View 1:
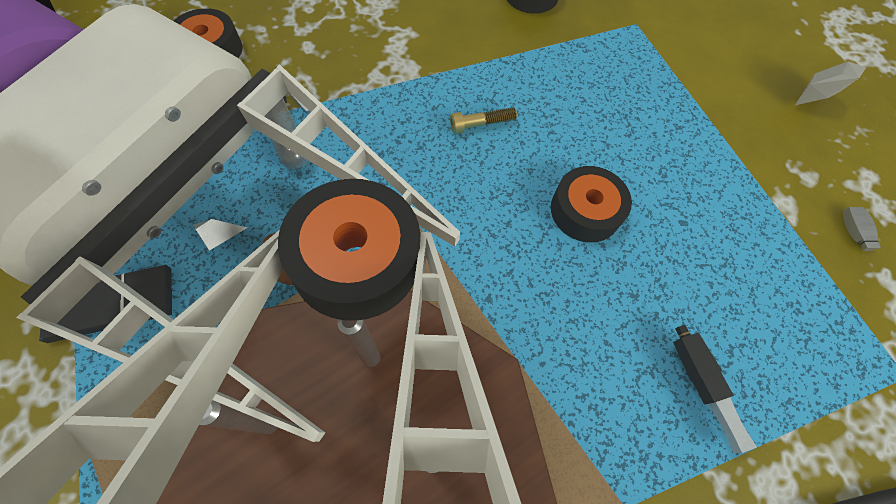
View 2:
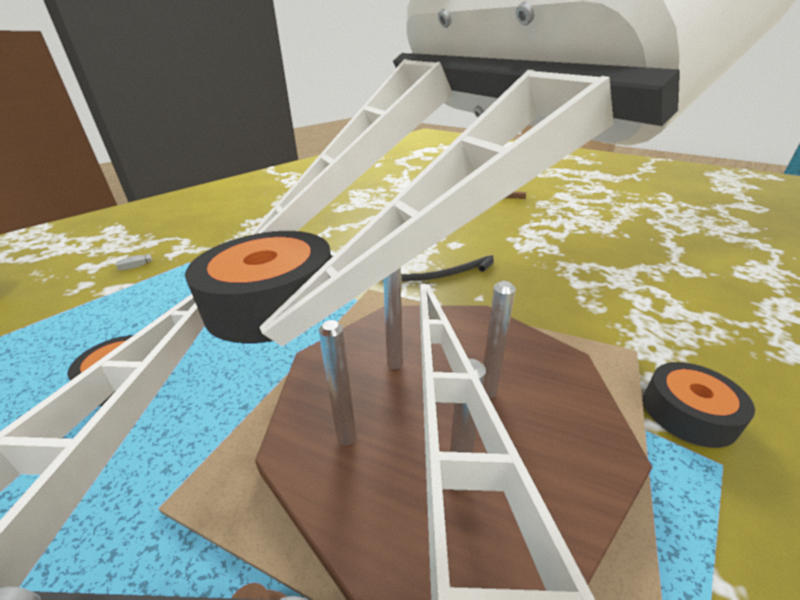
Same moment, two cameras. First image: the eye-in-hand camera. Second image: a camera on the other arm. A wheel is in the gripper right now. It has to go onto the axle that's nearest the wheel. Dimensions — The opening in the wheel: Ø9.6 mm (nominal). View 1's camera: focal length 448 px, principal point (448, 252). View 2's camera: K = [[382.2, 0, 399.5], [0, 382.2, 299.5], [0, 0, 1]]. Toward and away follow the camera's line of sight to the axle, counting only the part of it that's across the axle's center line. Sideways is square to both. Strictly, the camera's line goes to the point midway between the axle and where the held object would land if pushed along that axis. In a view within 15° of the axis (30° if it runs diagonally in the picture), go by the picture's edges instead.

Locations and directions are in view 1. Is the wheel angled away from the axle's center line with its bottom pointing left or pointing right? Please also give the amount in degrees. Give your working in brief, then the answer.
Bottom at (356, 260)
10 mm back along its center line: (352, 246)
If it were straight, that would be at (351, 247)
The difference has a component of 1.6 px right
At about 3.42 px/mm, that's 1.6 / 3.42 = 0.5 mm
Its back end leans asin(0.5 / 10) = 3° that way, so its bottom points left
Final answer: left, 3 degrees
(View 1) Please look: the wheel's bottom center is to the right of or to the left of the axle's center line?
right
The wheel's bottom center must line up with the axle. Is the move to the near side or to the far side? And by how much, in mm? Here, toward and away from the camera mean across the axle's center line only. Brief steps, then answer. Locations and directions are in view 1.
View 1: bottom at (356, 260), axle at (349, 320)
View 2: bottom at (273, 304), axle at (330, 325)
Let g be the gap along the axis, d the offset away from view 1's camera, and s the offset to the right in view 1
s ≈ 10.0 mm
In view 1 it looks 15.2 mm out along the axis: 0.32 g + 0.94 d - 0.1 s = 15.2
In view 2 it looks 8.9 mm out along the axis: 0.8 g - 0.43 d + 0.41 s = 8.9
Solving: g = 12.9 mm, d = 12.8 mm
Final answer: near side, 12.8 mm
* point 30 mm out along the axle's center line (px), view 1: (331, 289)
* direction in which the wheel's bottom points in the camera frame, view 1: [-0.08, 0.44, 0.90]
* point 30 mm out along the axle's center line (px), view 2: (318, 244)
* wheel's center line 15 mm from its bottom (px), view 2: (261, 261)
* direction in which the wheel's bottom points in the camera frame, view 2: [0.06, 0.84, 0.54]
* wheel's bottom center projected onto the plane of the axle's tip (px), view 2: (281, 336)
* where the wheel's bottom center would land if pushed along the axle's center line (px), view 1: (362, 275)
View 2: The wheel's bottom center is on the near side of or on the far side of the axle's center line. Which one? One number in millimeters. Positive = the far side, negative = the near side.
-1.0
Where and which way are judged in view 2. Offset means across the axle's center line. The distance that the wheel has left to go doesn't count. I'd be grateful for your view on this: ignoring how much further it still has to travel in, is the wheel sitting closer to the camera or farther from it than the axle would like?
closer
